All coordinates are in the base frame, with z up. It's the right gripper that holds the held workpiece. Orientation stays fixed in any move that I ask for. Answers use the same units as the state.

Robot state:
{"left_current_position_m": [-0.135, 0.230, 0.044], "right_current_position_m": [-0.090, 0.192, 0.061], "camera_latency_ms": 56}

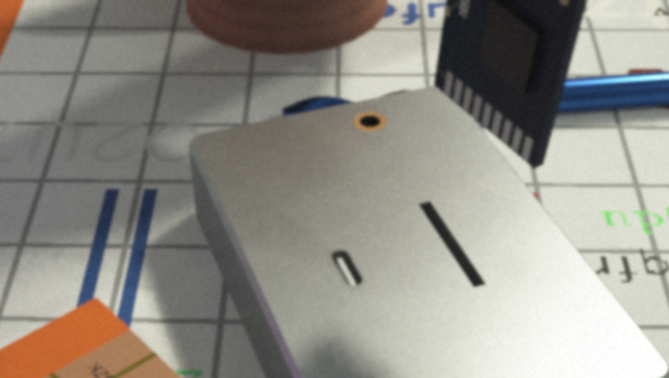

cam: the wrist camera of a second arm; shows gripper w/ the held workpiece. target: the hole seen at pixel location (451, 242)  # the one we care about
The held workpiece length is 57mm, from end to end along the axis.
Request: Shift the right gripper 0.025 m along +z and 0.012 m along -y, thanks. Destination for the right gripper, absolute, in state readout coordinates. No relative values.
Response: [-0.090, 0.180, 0.086]
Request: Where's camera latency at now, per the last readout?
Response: 56 ms
